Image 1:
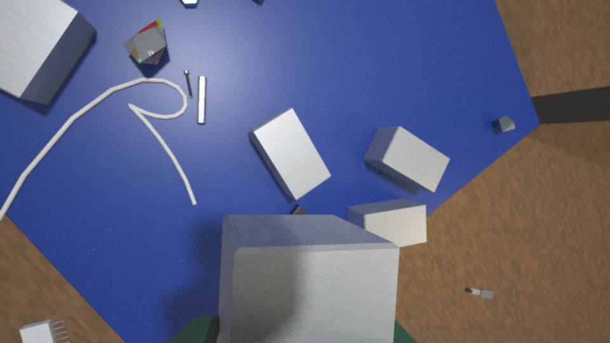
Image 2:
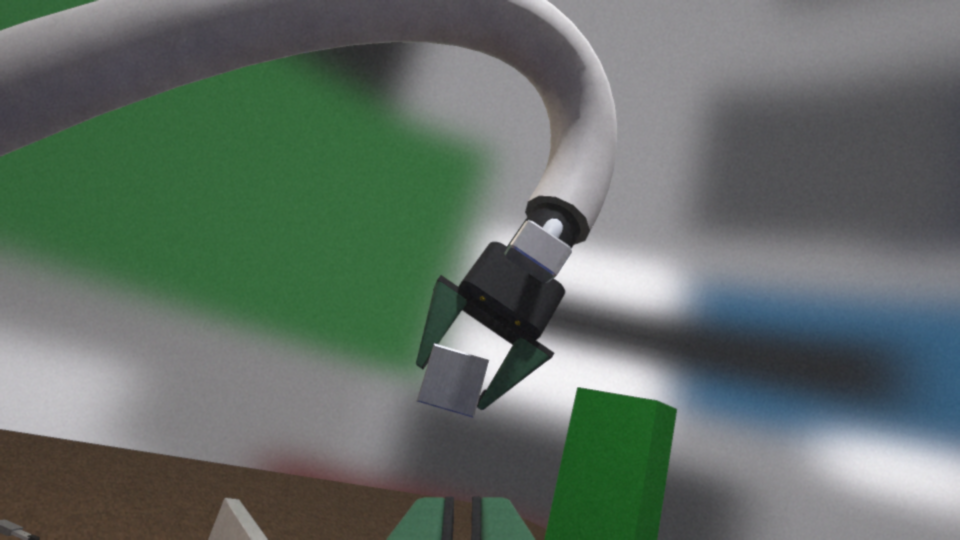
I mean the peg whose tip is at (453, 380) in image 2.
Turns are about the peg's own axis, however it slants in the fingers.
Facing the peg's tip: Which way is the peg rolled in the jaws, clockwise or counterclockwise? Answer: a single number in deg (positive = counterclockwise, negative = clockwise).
18

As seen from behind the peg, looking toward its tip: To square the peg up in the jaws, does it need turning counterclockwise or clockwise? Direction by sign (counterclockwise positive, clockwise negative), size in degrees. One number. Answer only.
18

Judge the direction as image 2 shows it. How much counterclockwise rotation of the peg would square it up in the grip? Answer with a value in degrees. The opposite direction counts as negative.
-18
